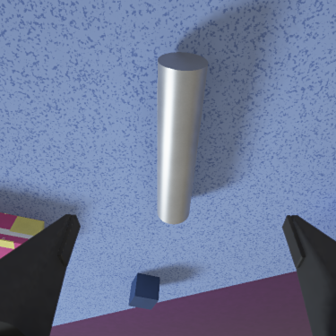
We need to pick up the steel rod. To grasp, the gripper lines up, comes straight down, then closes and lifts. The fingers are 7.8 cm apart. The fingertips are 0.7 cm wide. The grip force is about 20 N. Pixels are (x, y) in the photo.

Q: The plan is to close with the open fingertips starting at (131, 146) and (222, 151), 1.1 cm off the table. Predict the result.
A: It's held firmly, and lifts cleanly.
